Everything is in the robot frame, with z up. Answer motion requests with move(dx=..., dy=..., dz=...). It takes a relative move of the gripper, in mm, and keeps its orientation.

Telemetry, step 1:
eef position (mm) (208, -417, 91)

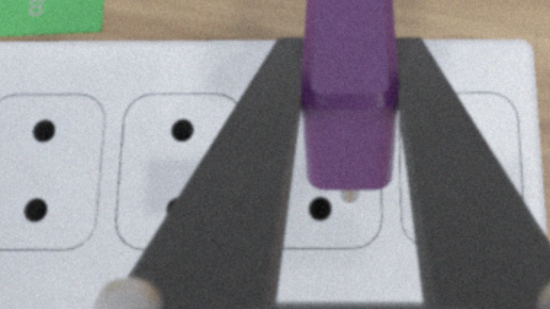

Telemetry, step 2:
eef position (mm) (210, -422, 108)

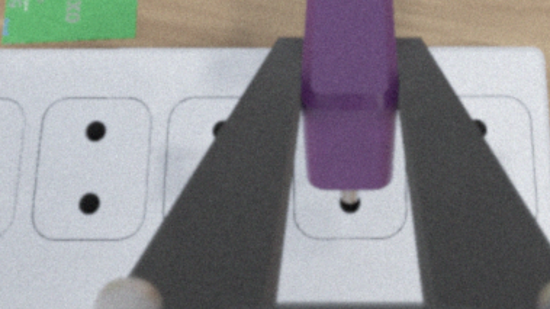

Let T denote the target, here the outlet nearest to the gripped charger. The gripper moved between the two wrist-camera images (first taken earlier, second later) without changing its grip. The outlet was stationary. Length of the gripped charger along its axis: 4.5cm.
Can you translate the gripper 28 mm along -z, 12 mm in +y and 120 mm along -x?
move(dx=-120, dy=12, dz=-28)
